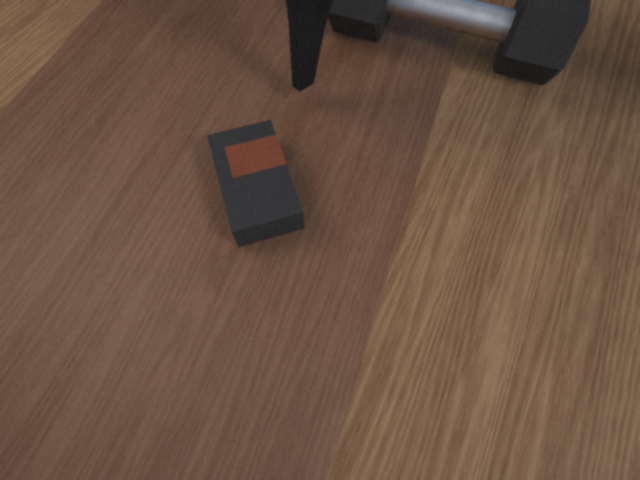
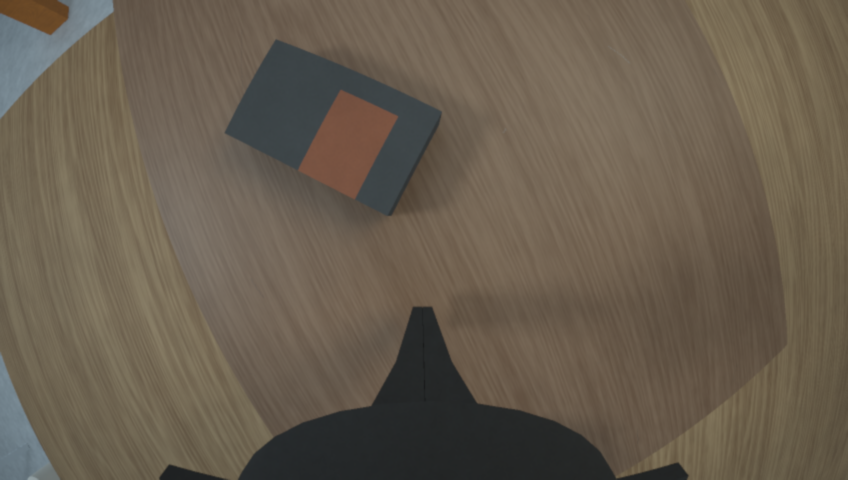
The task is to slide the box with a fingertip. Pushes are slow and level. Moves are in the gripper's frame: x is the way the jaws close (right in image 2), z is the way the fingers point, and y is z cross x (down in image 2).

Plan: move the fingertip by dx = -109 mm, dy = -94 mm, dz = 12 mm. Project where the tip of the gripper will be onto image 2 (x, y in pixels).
(197, 114)

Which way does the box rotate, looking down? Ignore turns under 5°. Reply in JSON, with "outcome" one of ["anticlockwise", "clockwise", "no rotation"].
{"outcome": "no rotation"}

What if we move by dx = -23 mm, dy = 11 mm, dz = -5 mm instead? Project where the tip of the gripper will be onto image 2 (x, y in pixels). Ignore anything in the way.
(369, 350)

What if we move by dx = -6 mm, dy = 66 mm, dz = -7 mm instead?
(409, 448)

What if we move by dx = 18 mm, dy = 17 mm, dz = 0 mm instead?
(462, 356)

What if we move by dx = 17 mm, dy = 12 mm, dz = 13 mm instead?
(456, 334)

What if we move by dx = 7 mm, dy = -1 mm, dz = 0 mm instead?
(437, 319)

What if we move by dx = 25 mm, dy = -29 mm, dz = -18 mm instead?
(491, 269)
